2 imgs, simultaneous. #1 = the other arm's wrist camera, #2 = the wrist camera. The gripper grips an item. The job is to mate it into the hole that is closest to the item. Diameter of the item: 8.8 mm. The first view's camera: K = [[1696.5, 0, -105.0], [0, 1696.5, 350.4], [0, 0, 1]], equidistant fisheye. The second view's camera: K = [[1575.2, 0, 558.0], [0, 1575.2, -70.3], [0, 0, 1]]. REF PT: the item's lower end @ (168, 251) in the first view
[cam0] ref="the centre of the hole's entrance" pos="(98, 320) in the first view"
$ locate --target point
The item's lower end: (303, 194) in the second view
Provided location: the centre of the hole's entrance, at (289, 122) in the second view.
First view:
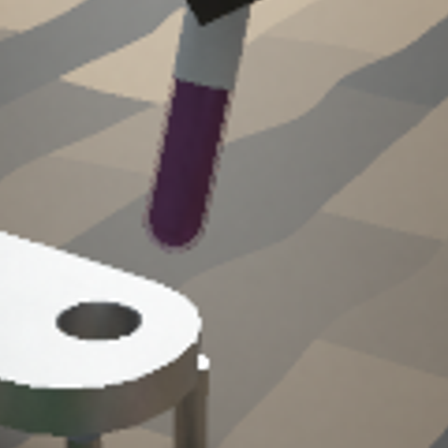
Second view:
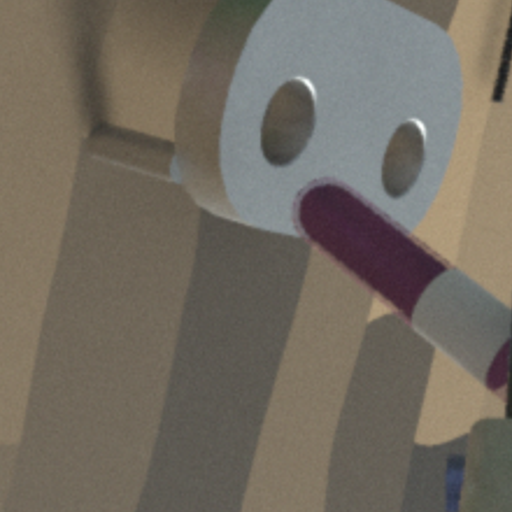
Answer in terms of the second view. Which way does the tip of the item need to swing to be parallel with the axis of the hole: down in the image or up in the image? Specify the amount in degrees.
down, 18°

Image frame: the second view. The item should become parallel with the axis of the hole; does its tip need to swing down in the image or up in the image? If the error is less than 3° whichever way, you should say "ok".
down

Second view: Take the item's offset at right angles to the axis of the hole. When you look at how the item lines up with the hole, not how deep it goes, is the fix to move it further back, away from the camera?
Yes

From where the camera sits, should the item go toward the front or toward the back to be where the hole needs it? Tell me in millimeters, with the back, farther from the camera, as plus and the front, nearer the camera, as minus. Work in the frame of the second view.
+6.0 mm

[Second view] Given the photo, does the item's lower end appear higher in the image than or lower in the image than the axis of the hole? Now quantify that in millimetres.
lower, 8.4 mm

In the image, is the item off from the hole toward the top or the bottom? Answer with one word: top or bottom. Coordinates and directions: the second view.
bottom

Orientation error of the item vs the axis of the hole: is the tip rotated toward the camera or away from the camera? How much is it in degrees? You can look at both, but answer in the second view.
away, 1°

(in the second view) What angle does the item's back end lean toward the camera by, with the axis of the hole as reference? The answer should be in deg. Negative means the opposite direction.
1

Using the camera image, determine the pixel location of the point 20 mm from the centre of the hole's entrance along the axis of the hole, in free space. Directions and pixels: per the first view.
(96, 189)

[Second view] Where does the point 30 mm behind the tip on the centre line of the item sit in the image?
(472, 327)

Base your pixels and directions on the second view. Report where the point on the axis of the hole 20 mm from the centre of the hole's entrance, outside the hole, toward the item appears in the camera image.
(414, 156)

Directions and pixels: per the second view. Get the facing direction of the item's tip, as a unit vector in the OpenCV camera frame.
[-0.75, -0.44, 0.49]

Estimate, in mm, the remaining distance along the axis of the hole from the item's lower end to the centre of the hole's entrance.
9.4 mm

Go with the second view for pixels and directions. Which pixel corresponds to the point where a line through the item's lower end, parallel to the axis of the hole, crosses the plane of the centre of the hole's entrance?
(245, 177)

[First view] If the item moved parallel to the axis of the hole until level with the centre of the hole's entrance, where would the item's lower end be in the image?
(168, 310)

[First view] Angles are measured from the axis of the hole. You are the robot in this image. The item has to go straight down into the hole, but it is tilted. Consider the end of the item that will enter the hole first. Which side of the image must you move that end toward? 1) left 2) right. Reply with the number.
2

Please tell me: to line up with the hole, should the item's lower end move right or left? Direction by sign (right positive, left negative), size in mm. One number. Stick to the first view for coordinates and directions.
-9.9

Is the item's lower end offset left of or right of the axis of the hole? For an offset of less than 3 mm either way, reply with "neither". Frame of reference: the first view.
right
